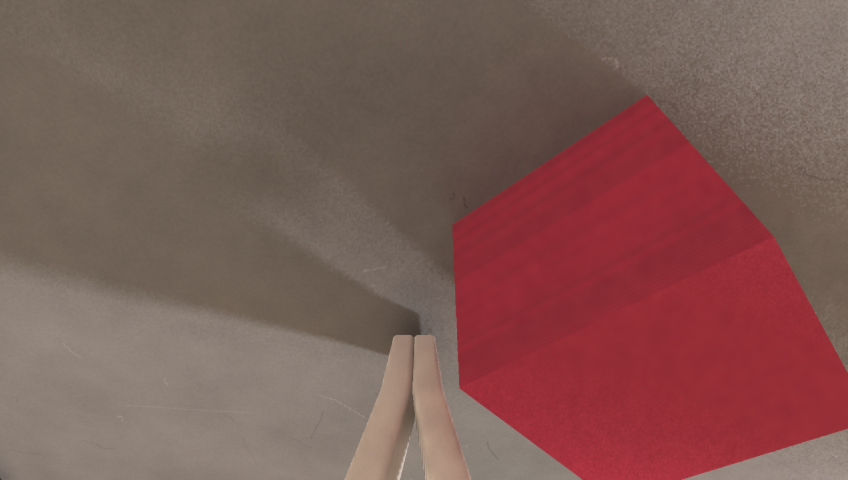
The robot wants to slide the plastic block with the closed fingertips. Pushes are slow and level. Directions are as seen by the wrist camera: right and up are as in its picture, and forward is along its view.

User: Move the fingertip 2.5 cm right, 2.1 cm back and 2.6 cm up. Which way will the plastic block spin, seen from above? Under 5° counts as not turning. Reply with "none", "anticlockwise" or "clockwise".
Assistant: clockwise

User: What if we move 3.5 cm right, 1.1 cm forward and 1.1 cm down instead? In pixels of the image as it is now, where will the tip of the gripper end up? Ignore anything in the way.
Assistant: (533, 384)

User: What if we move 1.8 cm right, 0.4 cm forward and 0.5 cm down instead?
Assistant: (480, 370)

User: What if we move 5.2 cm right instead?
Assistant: (605, 355)
